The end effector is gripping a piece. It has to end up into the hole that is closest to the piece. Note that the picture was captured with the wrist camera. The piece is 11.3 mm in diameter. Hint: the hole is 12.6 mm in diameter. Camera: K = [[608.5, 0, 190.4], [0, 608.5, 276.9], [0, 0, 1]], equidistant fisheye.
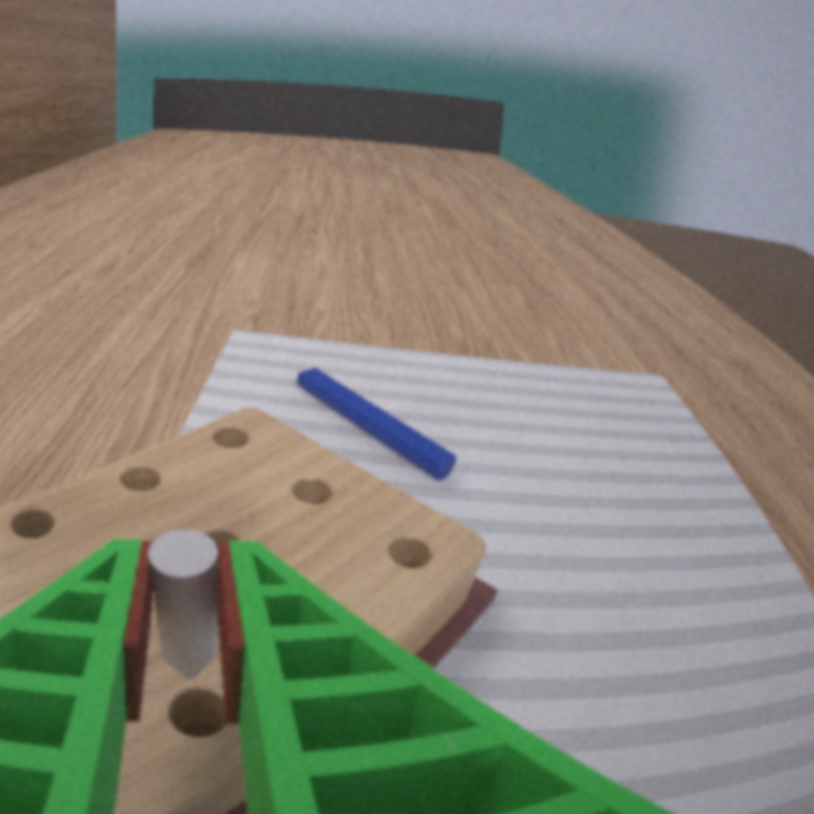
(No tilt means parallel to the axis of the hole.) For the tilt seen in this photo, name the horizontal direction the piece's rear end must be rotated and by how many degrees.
Right, 2.7°
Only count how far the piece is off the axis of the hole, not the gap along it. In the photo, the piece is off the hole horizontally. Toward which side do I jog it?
The right side
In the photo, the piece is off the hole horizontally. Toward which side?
The left side
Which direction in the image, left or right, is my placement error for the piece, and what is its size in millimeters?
Left, 2 mm
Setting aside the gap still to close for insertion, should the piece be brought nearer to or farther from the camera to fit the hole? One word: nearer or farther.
nearer
